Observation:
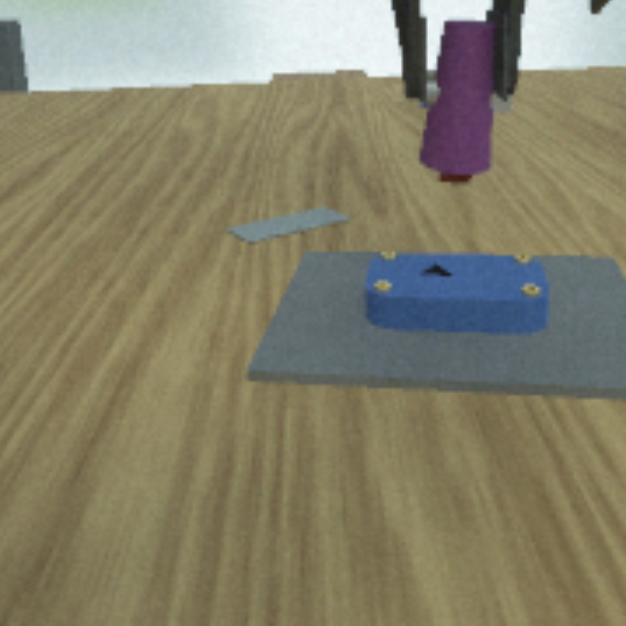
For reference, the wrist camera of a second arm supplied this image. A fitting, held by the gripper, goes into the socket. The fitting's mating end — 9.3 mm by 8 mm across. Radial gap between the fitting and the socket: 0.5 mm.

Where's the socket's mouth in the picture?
[435, 271]
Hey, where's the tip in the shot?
[452, 179]
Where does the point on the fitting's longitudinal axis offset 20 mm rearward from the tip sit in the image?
[459, 112]
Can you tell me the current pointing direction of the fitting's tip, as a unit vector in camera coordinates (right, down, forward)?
[-0.03, 0.93, 0.35]
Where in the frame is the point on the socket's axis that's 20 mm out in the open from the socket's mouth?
[435, 207]
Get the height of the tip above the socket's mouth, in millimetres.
28
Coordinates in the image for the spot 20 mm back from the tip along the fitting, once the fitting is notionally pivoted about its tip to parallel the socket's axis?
[453, 111]
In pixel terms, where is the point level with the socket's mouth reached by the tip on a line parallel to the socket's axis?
[452, 271]
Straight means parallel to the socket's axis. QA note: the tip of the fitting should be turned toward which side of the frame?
Right
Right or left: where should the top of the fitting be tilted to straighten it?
left
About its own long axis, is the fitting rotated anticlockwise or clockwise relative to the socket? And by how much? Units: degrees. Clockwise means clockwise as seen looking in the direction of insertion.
Can't tell exactly from this view: probably between 25 degrees clockwise and 24 degrees anticlockwise. A closer look or another angle would help.
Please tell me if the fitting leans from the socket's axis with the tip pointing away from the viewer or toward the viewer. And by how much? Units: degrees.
4 degrees away
